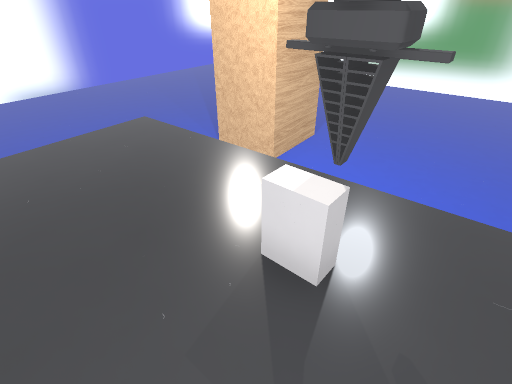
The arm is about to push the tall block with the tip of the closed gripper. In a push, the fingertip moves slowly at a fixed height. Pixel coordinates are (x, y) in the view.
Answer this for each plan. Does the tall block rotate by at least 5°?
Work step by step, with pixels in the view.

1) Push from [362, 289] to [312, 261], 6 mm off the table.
Center of mass: [300, 224]
The line of the push goes through the center of mass.
That leaves almost no lever to turn it.
Answer: No
